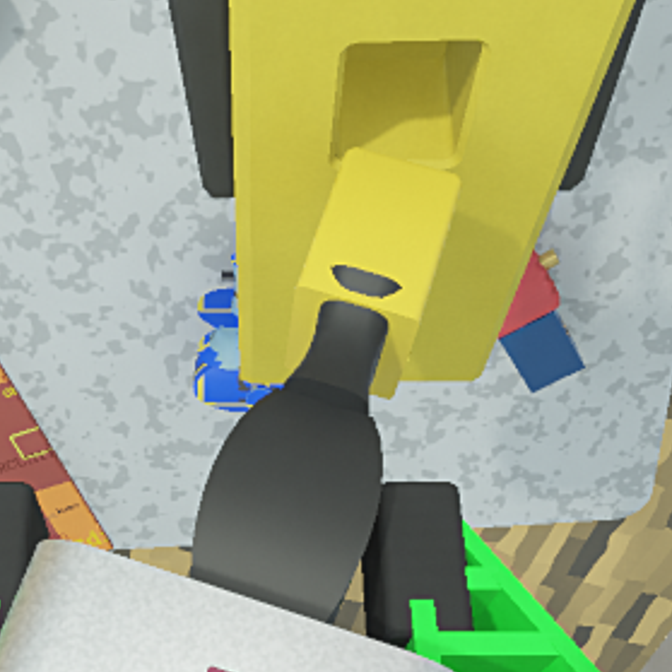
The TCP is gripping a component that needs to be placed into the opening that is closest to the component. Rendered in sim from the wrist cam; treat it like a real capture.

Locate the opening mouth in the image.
(404, 110)
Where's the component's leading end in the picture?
(393, 209)
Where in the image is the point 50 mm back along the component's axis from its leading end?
(253, 624)
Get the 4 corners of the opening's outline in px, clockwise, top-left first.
(347, 48), (485, 45), (454, 165), (334, 167)
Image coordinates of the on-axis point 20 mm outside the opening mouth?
(416, 274)
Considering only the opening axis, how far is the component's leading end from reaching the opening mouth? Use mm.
5 mm
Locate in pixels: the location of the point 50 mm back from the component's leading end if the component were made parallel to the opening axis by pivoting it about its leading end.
(424, 653)
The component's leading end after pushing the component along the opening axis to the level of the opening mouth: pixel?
(390, 170)
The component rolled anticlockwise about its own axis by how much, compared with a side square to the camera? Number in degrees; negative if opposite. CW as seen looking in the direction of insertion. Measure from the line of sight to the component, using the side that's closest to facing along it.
2.5
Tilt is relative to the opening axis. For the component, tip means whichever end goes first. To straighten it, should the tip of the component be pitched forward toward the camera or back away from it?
The tip should be pitched forward toward the camera.
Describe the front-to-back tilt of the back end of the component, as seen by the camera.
Leaning toward the camera
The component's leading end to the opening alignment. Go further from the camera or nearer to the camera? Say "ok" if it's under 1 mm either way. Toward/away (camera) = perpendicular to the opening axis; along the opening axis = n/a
nearer
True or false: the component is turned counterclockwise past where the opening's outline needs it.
False
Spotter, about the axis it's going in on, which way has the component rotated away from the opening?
Clockwise
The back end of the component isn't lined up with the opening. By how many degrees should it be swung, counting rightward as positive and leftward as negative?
+18.1°
